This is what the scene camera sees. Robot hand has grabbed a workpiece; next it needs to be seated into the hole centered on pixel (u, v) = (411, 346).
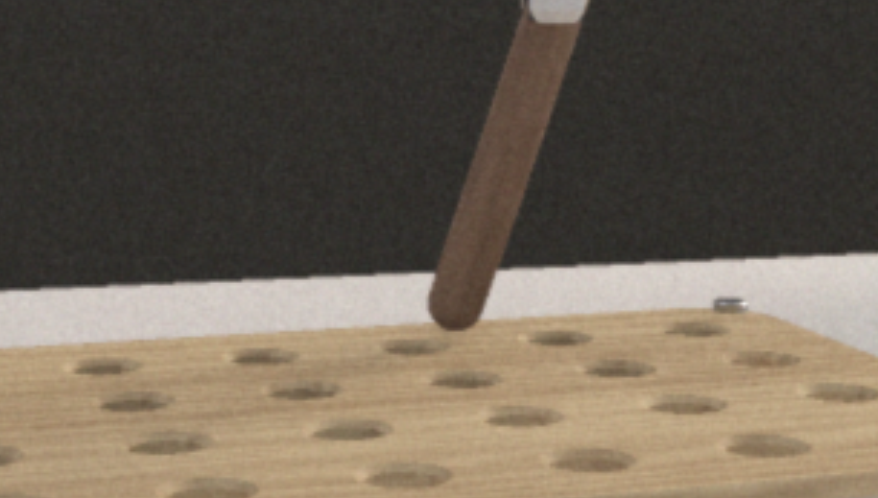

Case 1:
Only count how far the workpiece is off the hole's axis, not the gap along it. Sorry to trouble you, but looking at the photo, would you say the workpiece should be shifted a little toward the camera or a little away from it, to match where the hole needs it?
toward
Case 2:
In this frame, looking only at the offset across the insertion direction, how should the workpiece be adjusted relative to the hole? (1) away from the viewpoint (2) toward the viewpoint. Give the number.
2
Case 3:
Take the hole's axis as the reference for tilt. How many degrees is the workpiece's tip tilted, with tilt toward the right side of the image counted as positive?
-18°
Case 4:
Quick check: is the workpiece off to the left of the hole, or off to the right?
It's off to the right.
